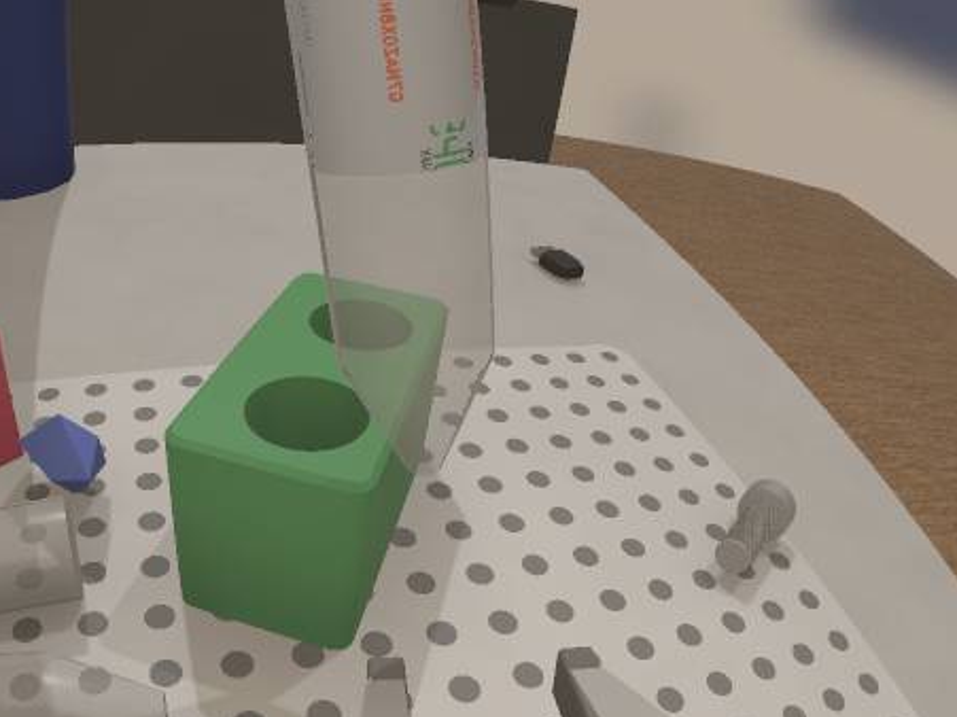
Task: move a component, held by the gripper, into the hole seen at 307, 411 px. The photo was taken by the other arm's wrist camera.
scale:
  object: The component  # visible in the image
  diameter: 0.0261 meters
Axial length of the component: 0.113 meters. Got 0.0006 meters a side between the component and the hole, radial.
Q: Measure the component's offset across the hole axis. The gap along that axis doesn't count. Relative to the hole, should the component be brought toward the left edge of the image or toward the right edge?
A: It should be brought toward the left edge.

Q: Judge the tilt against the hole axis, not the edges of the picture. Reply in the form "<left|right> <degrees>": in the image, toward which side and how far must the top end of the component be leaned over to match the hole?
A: right 12

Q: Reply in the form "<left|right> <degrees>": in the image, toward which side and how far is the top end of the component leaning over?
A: left 12

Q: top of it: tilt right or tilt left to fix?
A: right

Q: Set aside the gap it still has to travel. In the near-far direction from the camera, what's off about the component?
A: It's too near the camera.

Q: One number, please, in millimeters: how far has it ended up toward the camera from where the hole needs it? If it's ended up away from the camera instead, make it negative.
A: +24 mm

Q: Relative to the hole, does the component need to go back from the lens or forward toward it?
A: Back from the lens, 24 mm.

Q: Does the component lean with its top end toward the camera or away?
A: away

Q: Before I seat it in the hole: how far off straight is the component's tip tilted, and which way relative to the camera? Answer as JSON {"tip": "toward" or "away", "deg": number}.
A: {"tip": "toward", "deg": 3}

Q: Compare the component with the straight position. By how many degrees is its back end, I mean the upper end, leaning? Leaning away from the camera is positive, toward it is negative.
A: +3°
